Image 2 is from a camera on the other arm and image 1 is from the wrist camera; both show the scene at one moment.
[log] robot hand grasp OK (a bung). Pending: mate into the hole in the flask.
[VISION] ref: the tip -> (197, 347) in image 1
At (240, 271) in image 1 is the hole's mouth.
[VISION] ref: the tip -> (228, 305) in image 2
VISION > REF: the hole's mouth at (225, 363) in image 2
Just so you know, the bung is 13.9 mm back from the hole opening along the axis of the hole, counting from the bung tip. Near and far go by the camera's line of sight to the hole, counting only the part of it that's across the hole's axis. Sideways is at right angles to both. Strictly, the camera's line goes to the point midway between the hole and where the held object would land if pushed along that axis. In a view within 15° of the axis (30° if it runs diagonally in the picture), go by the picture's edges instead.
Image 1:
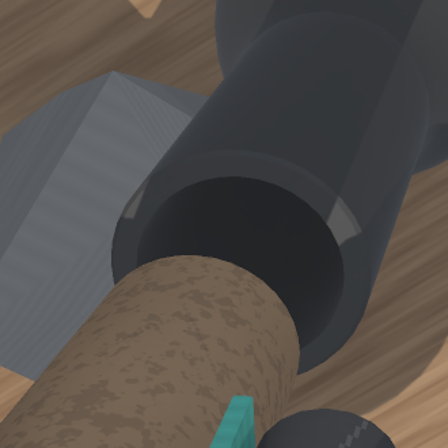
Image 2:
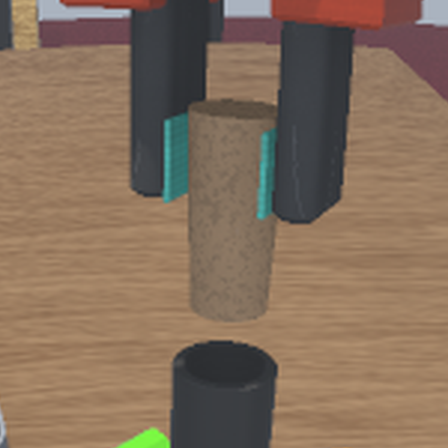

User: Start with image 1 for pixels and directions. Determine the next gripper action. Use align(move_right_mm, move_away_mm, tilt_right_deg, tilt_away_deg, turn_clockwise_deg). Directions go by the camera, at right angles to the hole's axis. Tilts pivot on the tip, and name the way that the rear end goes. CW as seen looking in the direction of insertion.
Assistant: align(0.1, 0.1, 0, 0, 0)
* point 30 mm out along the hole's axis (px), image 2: (231, 234)
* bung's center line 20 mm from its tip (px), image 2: (232, 216)
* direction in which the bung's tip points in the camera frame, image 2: [0.00, 0.87, 0.50]
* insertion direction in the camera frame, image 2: [0.00, 0.87, 0.50]
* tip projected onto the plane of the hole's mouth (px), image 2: (225, 363)
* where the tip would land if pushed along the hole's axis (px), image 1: (239, 270)
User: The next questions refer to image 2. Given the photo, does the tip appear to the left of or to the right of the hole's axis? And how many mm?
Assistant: 0.0 mm
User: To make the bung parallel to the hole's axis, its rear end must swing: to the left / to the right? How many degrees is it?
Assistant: 0°
